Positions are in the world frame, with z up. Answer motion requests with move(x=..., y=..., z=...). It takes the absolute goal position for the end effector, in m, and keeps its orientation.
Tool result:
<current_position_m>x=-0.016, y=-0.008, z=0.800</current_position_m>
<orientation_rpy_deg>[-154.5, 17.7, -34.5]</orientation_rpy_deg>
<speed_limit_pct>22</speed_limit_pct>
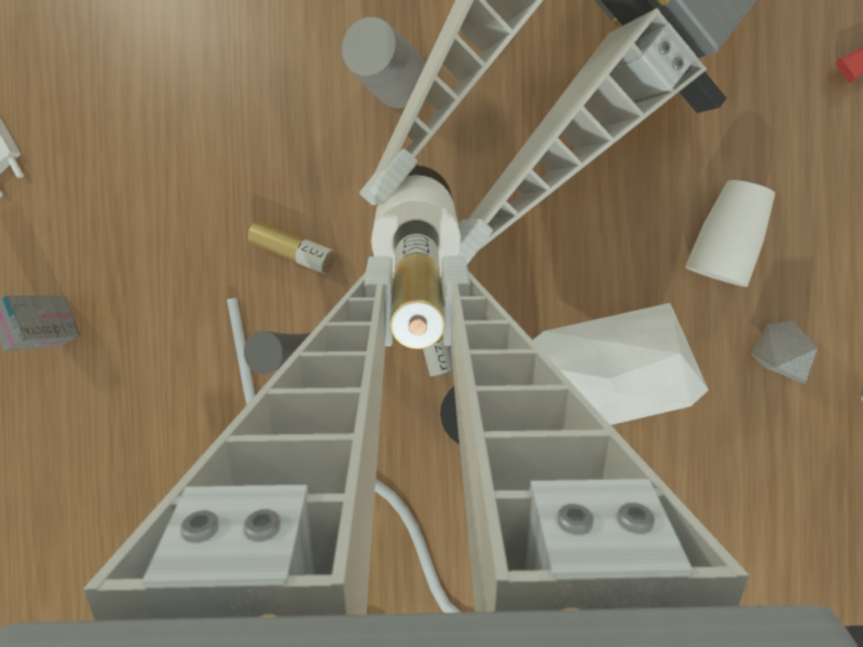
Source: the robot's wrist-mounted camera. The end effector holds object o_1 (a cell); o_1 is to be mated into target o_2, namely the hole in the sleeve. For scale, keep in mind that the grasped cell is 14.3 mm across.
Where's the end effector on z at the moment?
0.800
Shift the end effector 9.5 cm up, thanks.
move(x=-0.016, y=-0.008, z=0.895)
